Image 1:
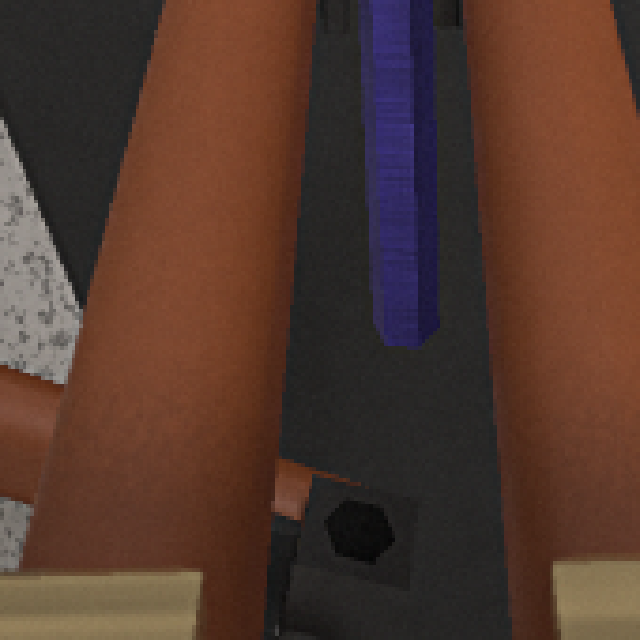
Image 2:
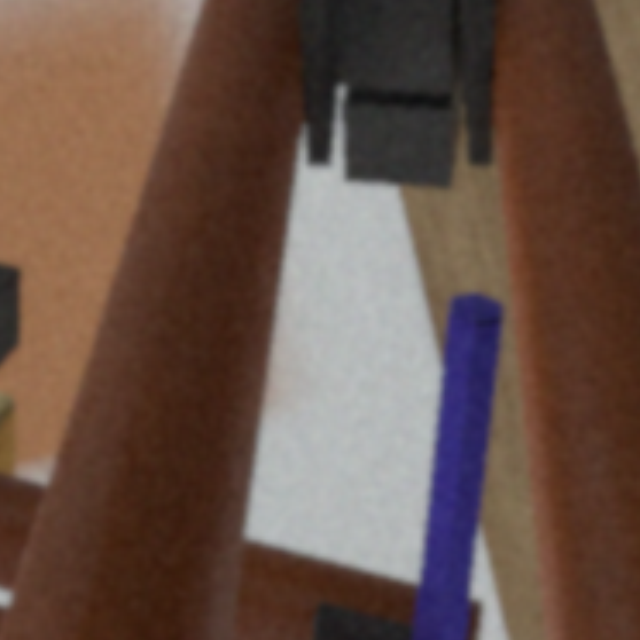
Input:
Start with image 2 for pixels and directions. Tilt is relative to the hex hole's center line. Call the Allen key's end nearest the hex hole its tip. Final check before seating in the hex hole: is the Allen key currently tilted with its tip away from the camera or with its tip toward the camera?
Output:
It is tilted with its tip 12° away from the camera.
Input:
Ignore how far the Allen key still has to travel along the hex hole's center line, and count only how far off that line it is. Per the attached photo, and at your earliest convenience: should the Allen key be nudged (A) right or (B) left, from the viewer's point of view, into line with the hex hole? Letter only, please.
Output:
B
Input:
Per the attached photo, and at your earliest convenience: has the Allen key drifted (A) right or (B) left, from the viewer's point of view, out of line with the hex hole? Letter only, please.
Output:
A
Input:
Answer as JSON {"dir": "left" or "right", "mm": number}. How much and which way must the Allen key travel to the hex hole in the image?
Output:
{"dir": "left", "mm": 7.3}
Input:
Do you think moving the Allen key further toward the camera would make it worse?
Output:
Yes
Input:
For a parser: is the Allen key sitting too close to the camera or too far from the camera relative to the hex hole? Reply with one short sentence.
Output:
It is too close to the camera.
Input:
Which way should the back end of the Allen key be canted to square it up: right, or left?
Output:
It should be canted right.
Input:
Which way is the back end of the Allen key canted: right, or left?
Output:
It's canted left.
